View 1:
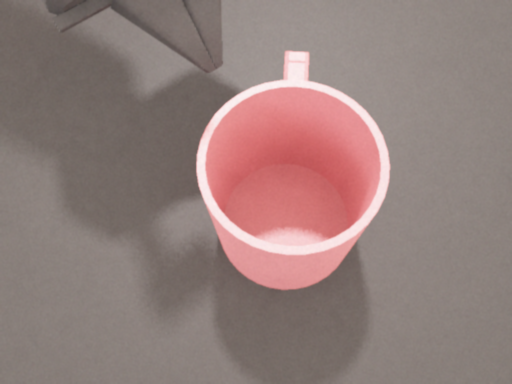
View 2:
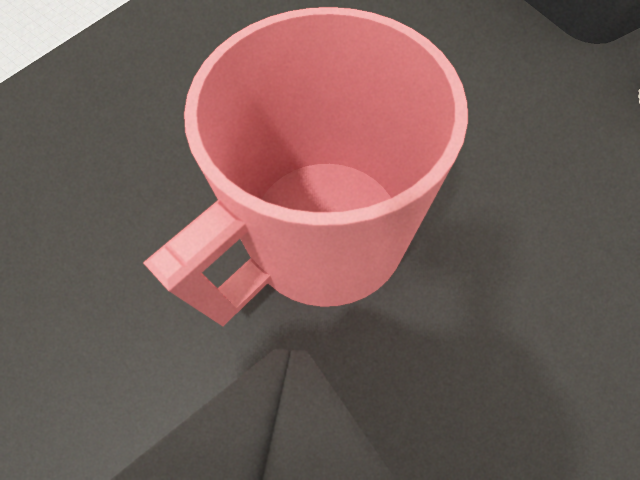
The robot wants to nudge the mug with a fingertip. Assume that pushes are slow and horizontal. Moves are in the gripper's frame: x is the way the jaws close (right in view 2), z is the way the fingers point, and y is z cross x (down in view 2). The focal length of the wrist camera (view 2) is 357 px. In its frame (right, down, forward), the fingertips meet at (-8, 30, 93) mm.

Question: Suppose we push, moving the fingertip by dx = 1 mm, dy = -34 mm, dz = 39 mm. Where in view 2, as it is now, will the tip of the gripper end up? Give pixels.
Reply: (309, 186)

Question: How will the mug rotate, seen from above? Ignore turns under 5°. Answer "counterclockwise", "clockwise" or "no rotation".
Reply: no rotation

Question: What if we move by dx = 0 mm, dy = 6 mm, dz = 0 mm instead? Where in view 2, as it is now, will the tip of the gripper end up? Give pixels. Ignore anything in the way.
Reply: (291, 374)

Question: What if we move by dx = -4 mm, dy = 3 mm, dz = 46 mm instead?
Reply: (296, 273)
